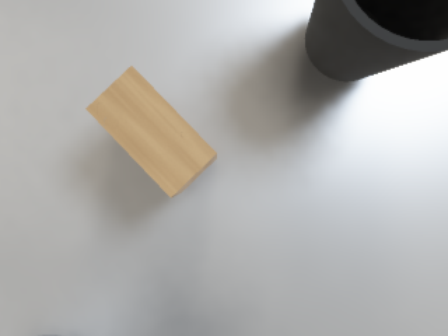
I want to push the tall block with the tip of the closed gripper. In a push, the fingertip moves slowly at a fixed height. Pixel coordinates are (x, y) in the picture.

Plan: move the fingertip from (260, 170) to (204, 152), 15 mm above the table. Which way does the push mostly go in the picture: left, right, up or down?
left

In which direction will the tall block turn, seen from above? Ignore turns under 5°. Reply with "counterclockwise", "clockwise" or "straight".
straight
